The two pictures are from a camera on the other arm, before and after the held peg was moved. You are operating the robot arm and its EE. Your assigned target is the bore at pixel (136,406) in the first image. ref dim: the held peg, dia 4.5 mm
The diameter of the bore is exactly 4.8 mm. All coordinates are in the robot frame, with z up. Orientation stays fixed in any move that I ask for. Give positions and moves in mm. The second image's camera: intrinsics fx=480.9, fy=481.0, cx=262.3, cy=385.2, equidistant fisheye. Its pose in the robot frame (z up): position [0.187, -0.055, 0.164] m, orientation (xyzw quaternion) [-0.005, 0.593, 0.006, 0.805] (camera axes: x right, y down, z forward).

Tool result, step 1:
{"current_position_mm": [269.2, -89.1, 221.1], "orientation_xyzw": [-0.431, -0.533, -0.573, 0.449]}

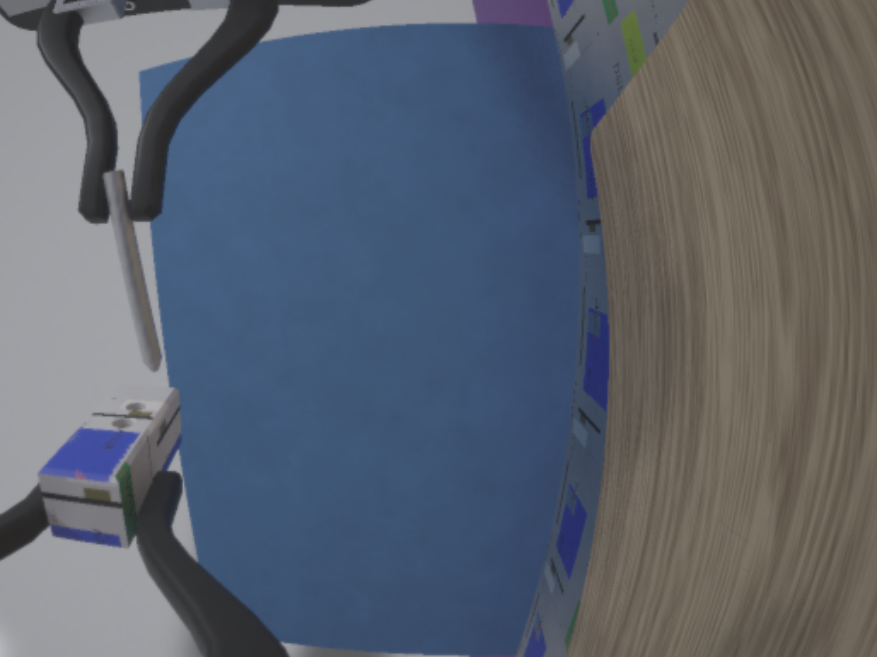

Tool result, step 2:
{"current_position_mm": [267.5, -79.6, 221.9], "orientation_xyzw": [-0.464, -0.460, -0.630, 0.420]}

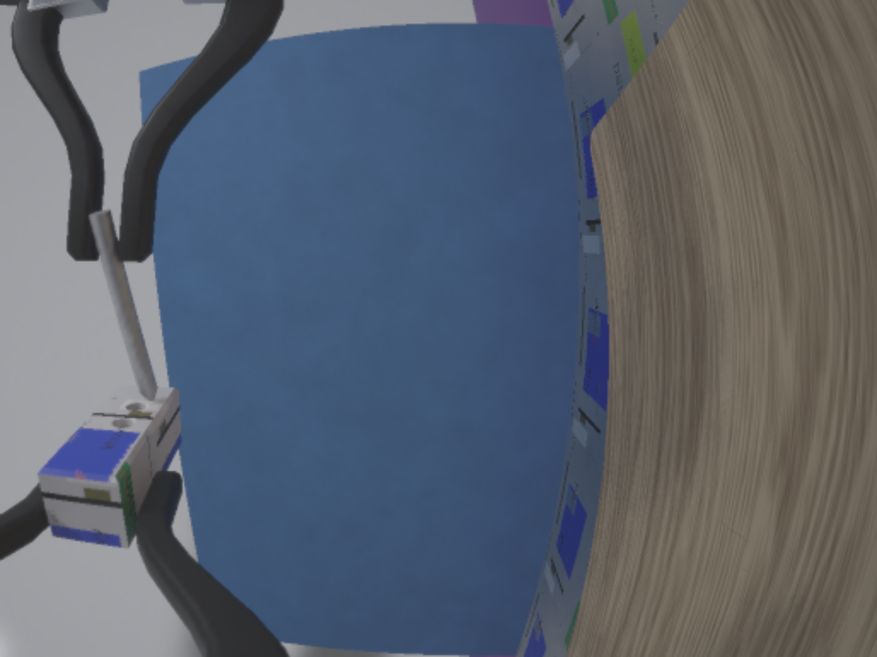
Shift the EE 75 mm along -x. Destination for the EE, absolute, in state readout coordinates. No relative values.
[192.5, -79.6, 221.9]

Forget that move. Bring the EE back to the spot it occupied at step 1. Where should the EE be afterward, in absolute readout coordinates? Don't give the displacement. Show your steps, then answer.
Now at [267.5, -79.6, 221.9]
Move by [1.7, -9.5, -0.8]
x: 267.5 + 1.7 = 269.2
y: -79.6 - 9.5 = -89.1
z: 221.9 - 0.8 = 221.1
=> [269.2, -89.1, 221.1]
